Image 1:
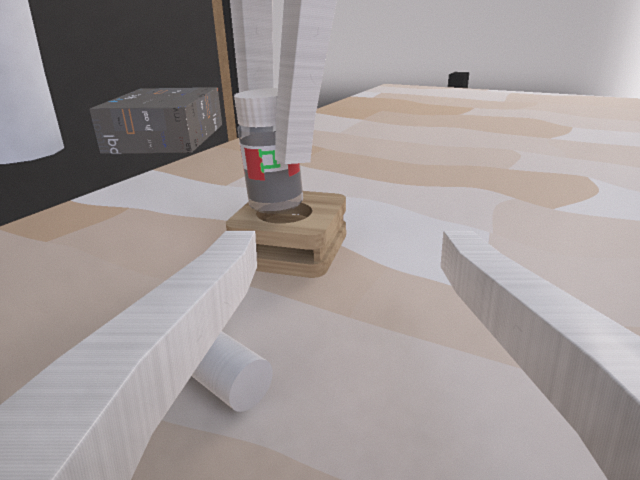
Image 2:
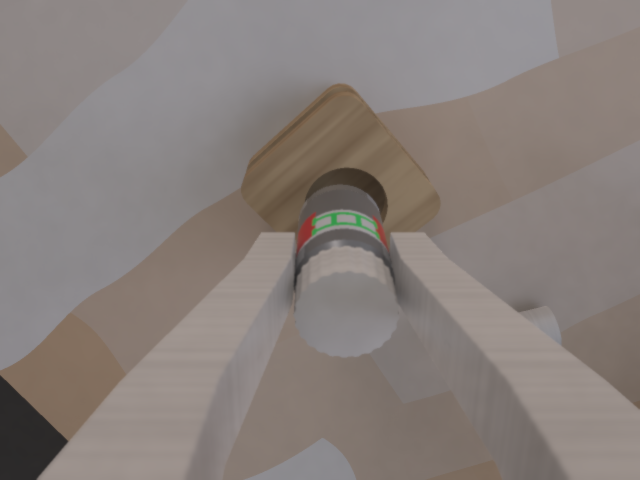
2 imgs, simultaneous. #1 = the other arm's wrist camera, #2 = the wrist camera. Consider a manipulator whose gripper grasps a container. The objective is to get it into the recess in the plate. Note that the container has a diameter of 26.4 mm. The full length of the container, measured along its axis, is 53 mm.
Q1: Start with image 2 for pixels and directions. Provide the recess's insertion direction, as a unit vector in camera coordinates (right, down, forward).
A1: [-0.02, -0.44, 0.90]
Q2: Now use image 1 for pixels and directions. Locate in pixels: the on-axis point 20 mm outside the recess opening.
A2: [281, 172]
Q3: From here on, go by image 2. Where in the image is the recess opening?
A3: [346, 207]
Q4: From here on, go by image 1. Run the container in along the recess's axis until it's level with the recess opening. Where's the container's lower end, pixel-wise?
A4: [277, 211]
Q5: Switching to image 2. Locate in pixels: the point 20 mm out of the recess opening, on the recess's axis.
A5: [350, 233]
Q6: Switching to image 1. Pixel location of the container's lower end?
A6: [276, 204]
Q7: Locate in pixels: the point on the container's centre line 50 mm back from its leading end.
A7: [263, 99]
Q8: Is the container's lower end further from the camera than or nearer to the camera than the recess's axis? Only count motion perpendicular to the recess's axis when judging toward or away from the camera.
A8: further
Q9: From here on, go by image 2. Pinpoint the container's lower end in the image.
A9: [339, 220]
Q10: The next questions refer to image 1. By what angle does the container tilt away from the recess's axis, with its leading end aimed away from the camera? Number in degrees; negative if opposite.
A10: -0.3
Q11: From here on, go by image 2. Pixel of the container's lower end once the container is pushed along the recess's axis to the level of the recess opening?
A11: [338, 215]
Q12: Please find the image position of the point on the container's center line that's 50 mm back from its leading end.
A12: [346, 309]
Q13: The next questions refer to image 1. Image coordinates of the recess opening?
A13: [284, 211]
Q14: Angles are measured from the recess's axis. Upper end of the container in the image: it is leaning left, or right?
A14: left
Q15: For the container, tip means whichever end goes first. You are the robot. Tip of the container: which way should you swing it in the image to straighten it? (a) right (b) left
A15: b
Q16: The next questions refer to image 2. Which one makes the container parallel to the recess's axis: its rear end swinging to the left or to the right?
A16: right
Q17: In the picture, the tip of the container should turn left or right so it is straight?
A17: left
